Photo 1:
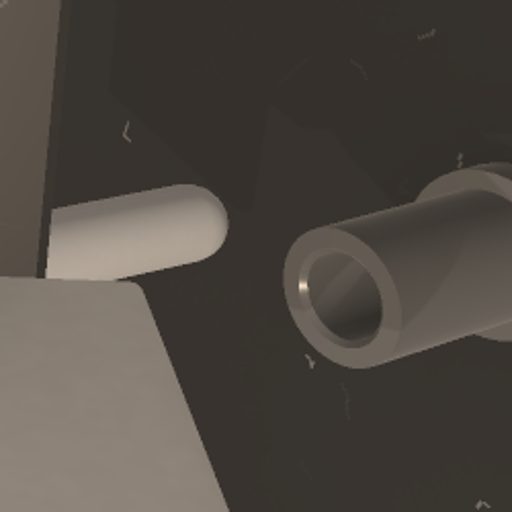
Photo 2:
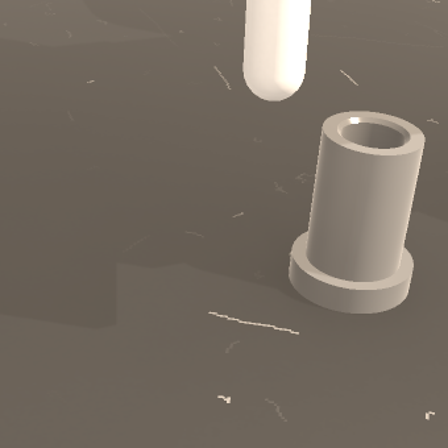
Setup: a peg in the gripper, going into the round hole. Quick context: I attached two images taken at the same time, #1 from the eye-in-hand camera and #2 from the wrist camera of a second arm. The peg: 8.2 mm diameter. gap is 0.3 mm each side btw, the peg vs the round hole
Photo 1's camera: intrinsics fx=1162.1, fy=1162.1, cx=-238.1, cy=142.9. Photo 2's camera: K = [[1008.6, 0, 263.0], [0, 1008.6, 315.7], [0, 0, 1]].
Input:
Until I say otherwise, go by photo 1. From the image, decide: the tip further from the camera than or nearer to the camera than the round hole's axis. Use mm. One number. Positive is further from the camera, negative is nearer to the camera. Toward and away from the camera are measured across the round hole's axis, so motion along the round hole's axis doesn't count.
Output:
9
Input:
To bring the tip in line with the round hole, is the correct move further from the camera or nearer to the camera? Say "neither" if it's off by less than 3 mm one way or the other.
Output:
nearer
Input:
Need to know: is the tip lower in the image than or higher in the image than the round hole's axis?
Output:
higher
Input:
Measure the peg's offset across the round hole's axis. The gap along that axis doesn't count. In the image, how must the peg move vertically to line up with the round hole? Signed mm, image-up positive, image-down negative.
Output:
-11 mm
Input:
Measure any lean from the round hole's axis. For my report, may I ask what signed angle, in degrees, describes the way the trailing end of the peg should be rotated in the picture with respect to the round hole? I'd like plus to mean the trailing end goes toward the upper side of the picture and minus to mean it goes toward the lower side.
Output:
-2°
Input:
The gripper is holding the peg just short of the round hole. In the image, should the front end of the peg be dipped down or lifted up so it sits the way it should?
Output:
up
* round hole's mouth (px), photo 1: [339, 297]
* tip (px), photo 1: [217, 216]
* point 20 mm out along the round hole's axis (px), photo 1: [174, 346]
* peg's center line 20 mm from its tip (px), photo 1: [55, 250]
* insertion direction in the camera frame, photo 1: [0.92, -0.18, 0.34]
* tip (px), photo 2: [272, 98]
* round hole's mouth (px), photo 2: [373, 132]
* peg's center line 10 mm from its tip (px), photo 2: [277, 24]
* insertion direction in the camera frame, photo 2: [-0.09, 0.82, 0.57]
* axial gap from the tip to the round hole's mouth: 3 mm
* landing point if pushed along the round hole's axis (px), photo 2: [269, 119]
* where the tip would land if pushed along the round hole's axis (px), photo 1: [239, 211]
